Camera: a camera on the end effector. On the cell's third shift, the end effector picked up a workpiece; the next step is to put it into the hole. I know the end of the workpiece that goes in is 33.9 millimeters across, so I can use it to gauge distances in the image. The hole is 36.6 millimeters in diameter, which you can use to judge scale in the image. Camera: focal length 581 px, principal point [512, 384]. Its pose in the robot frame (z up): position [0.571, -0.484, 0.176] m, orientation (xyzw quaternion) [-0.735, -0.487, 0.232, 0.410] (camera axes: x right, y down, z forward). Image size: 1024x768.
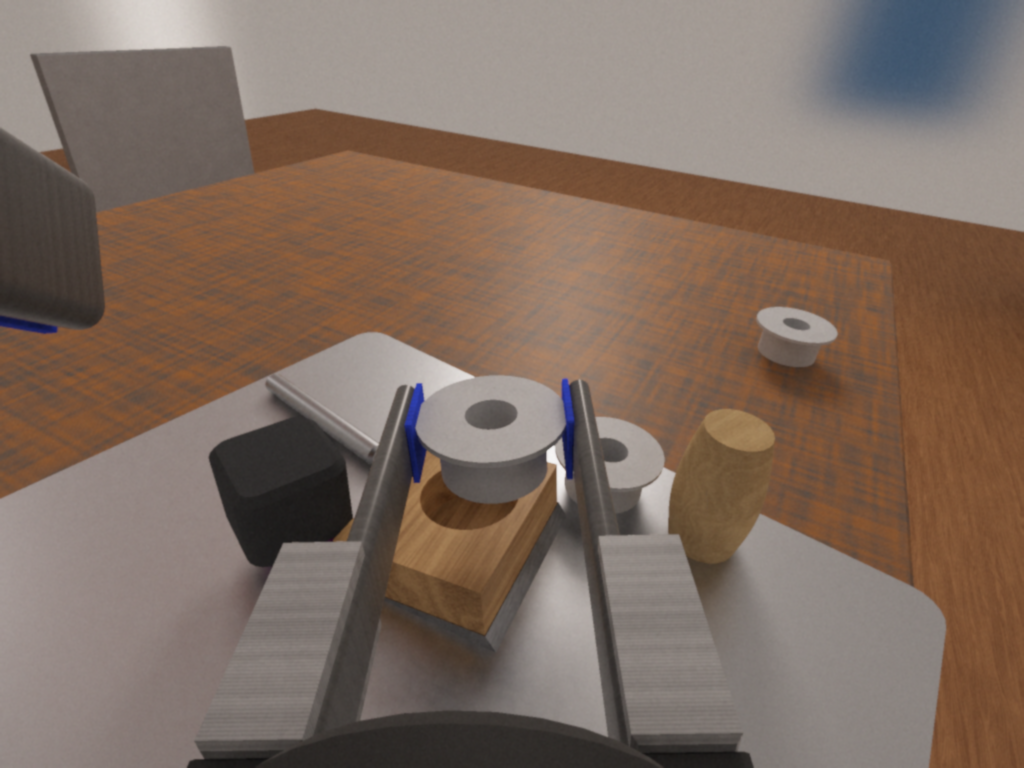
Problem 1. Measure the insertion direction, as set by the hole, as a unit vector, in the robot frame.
[0.08, 0.07, -0.99]
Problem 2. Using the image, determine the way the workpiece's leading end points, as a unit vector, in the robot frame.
[0.08, 0.07, -0.99]
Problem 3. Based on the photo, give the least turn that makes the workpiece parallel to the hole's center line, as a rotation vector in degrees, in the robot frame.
[0, 0, 0]
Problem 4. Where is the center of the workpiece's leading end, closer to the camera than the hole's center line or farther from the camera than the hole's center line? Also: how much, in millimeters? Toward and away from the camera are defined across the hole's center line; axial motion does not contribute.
17.7 mm closer
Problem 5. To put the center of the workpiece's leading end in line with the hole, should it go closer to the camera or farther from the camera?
Farther
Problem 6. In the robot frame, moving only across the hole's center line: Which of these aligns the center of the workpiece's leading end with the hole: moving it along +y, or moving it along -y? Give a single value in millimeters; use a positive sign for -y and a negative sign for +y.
2.9
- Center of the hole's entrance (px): [469, 493]
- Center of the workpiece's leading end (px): [494, 466]
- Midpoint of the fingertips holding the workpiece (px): [493, 408]
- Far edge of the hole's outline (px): [468, 462]
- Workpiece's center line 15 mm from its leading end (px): [492, 428]
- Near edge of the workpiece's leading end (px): [498, 503]
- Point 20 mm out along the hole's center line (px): [465, 450]
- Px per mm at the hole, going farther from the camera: 1.8
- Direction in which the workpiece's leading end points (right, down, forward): [0.04, 0.85, 0.52]
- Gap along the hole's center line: 26.0 mm
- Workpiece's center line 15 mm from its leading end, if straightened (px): [492, 428]
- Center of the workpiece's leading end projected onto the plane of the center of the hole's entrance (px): [498, 525]
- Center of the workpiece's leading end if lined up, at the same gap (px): [464, 436]
